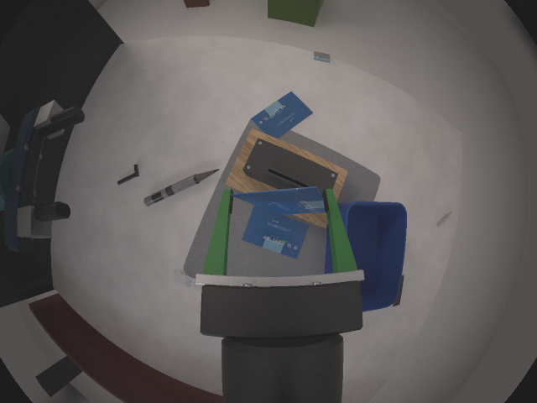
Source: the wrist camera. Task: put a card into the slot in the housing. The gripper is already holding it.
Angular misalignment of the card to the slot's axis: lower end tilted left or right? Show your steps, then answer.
Lower end at (304, 213)
50 mm back along its center line: (289, 203)
If it were straight, that would be at (317, 214)
The difference has a component of 27.0 px left
At about 1.34 px/mm, that's 27.0 / 1.34 = 20.1 mm
Its back end leans asin(20.1 / 50) = 24° that way, so its lower end points right
=> right

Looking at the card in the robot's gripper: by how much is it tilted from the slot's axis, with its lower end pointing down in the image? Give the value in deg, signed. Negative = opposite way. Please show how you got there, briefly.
Lower end at (304, 213)
50 mm back along its center line: (289, 203)
If it were straight, that would be at (317, 214)
The difference has a component of 11.0 px up in the image
At about 1.37 px/mm, that's 11.0 / 1.37 = 8.0 mm
Its back end leans asin(8.0 / 50) = 9° that way, so its lower end points down in the image
=> 9

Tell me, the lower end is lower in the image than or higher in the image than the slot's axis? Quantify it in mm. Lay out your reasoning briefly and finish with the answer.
Lower end at (304, 213), slot at (292, 180)
Gap along the axis ≈ 20.1 mm
Pushed straight in, it lands at (301, 212)
Its miss has a component of 32.7 px down in the image
Scale that way ≈ 0.92 px/mm
Offset = 32.7 / 0.92 = 35.5 mm
=> lower, 35.5 mm

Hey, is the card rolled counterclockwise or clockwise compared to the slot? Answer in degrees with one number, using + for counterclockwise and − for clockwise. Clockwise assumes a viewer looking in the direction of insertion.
24

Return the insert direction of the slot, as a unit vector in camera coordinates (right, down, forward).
[0.00, 0.05, 1.00]
